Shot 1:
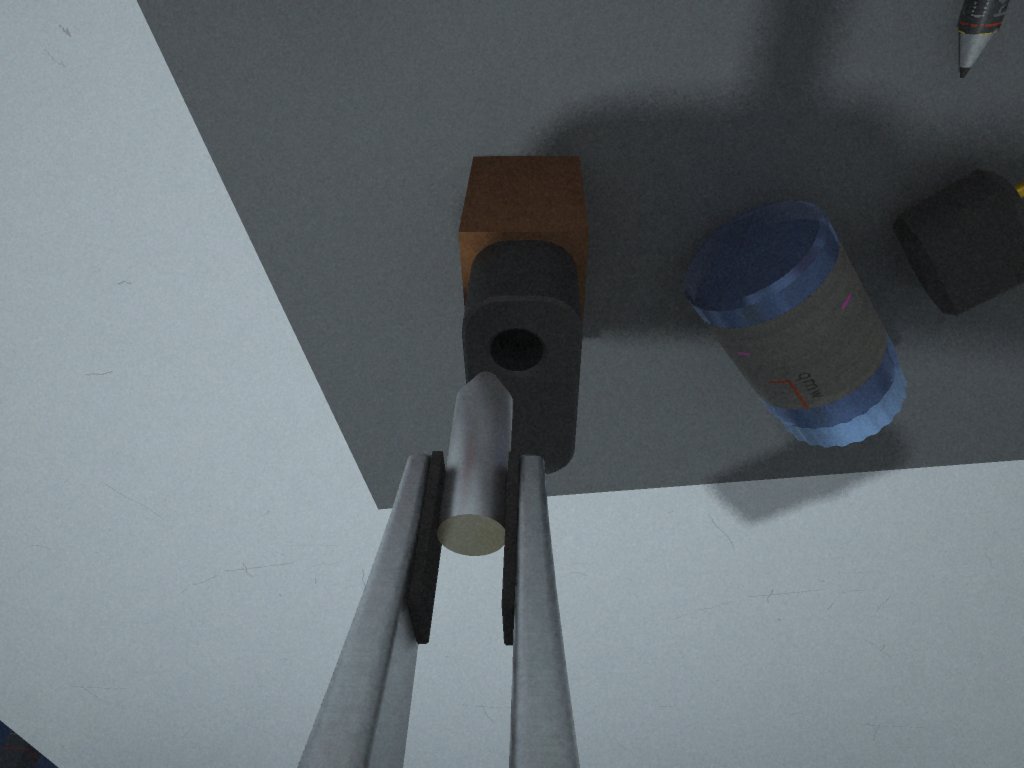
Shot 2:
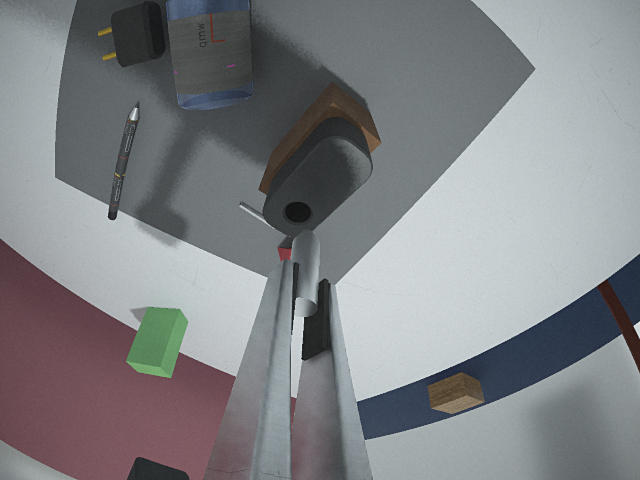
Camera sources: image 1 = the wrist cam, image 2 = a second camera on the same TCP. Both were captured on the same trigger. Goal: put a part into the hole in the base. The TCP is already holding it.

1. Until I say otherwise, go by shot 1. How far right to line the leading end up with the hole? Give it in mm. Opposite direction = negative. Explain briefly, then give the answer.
Leading end at (486, 380), hole at (516, 353)
Gap along the axis ≈ 10.3 mm
Pushed straight in, it lands at (489, 353)
Its miss has a component of 27.5 px left
Scale that way ≈ 3.98 px/mm
Offset = 27.5 / 3.98 = 6.9 mm
Final answer: +6.9

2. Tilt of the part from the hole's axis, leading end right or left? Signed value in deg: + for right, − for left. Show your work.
Leading end at (486, 380)
30 mm back along its center line: (477, 476)
If it were straight, that would be at (477, 476)
The difference has a component of 0.0 px left
At about 4.91 px/mm, that's 0.0 / 4.91 = 0.0 mm
Its back end leans asin(0.0 / 30) = 0° that way
Final answer: 0
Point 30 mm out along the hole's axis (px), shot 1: (513, 439)
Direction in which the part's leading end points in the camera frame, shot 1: [0.03, -0.66, 0.75]
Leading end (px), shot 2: (307, 233)
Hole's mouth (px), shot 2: (297, 213)
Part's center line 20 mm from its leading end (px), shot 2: (304, 262)
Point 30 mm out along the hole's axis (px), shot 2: (292, 255)
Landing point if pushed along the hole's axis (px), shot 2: (308, 220)
